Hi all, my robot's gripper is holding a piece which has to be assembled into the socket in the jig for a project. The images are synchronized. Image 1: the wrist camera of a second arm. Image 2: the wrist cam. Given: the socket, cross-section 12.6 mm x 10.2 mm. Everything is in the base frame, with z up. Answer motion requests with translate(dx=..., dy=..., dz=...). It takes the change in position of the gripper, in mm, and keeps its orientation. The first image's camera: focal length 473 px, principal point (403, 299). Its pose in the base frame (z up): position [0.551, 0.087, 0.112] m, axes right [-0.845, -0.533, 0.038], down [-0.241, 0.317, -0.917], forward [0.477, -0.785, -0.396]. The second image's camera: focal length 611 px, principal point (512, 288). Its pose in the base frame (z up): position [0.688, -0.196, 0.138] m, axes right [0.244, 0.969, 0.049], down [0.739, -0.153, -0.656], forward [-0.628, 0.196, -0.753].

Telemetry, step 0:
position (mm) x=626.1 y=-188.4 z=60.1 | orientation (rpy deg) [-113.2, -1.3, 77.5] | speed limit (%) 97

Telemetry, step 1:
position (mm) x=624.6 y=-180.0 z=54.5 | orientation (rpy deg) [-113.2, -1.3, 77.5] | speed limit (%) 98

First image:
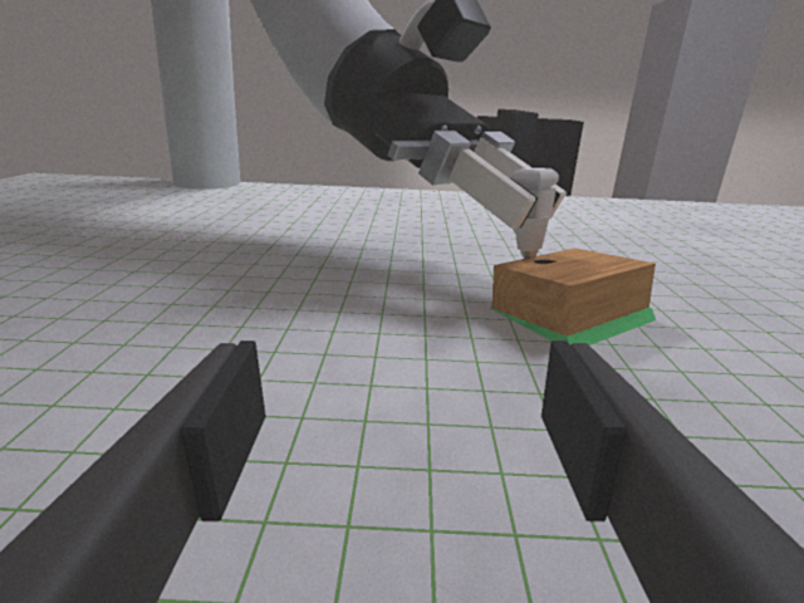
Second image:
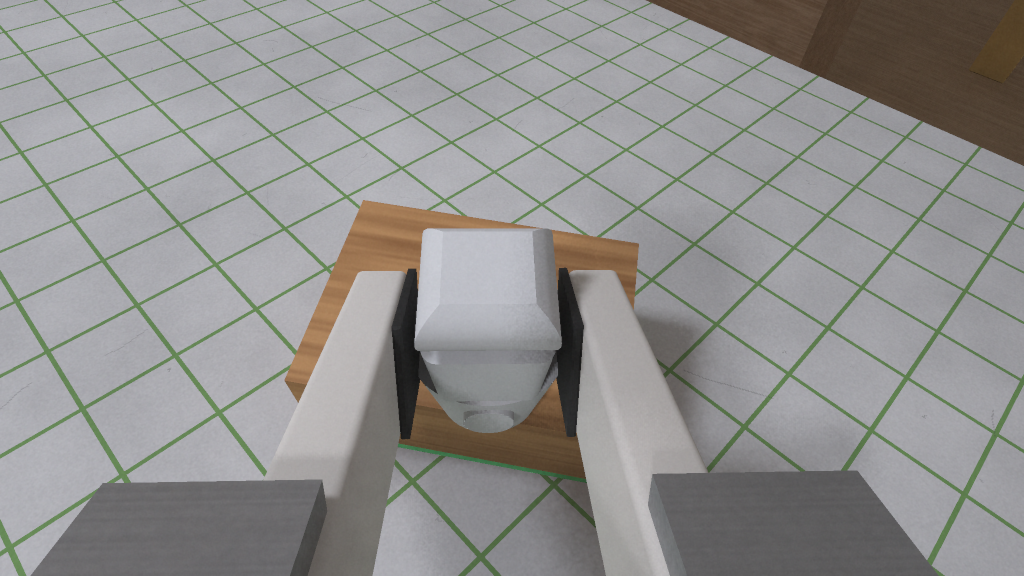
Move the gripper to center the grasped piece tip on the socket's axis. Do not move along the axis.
translate(dx=-11.0, dy=5.4, dz=1.4)

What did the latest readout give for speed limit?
98%
